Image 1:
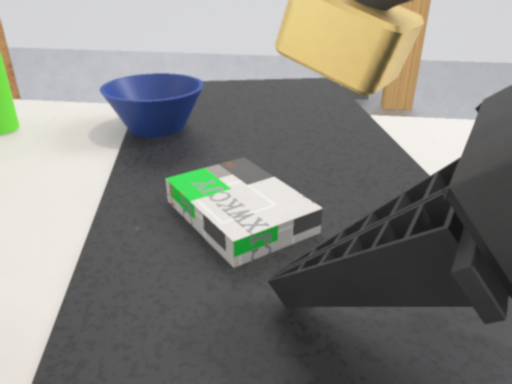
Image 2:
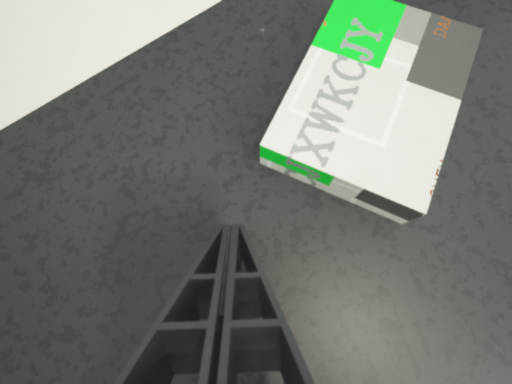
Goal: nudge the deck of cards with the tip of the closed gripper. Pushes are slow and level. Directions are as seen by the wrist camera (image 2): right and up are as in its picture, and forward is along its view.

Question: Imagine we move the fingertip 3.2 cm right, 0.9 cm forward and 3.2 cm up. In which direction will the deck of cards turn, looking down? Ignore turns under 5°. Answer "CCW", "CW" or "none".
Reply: none
